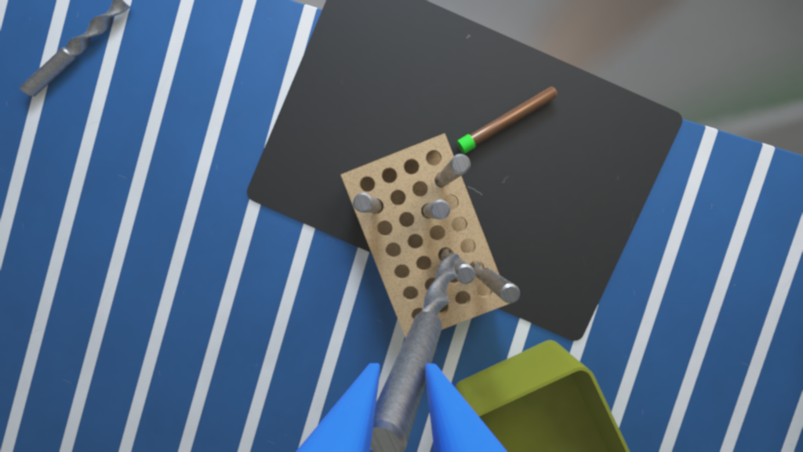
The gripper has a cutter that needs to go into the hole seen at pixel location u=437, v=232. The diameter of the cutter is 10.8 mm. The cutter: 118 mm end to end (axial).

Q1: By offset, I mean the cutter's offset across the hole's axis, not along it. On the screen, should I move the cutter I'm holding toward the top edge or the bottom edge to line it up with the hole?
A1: top
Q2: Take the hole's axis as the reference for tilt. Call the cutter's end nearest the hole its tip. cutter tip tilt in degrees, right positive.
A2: 15
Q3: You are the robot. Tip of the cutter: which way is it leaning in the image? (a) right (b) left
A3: a
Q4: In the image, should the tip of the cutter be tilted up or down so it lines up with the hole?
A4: down
